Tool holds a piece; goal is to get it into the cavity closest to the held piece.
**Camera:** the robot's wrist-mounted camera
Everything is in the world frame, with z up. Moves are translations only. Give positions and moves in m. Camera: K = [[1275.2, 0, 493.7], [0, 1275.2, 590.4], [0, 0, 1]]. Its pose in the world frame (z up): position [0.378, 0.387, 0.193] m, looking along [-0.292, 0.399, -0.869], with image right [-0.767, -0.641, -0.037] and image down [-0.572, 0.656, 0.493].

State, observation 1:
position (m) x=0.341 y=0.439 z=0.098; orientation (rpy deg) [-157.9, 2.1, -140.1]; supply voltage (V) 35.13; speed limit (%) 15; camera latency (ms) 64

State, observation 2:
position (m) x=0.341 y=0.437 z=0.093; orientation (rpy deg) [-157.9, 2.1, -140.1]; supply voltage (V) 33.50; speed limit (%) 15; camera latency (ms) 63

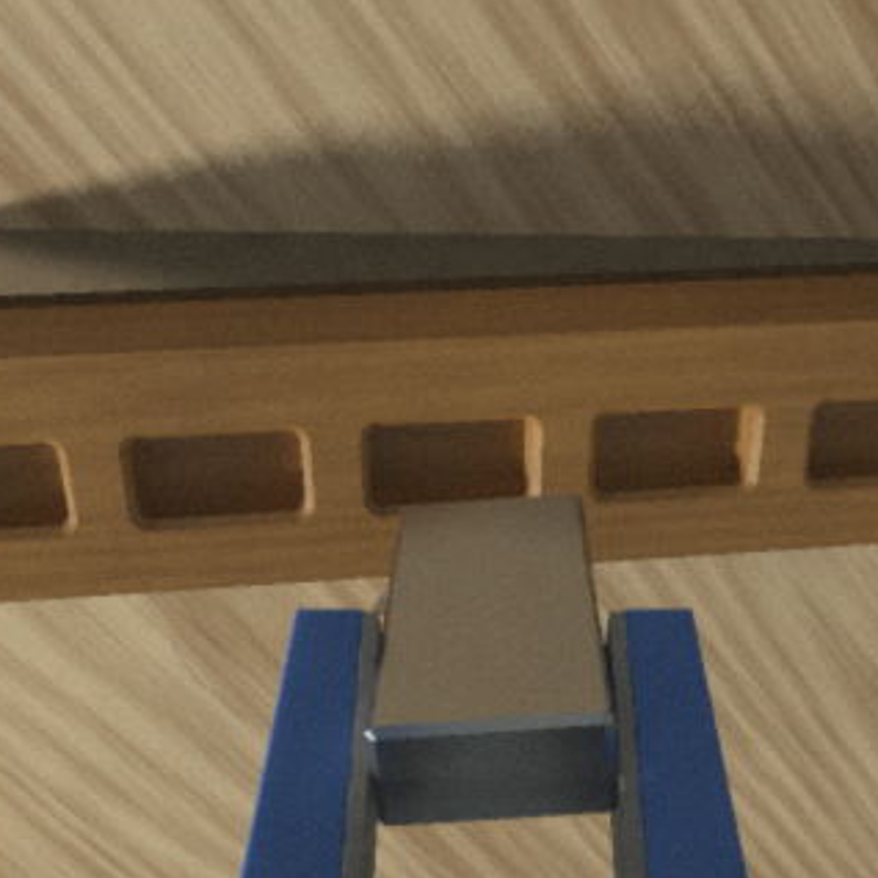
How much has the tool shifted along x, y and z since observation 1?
x=0.000 y=-0.002 z=-0.005
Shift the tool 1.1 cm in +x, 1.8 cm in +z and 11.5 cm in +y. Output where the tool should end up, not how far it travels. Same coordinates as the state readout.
x=0.352 y=0.552 z=0.111
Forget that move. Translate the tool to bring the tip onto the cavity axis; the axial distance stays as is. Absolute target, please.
x=0.342 y=0.439 z=0.093
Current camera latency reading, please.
63 ms
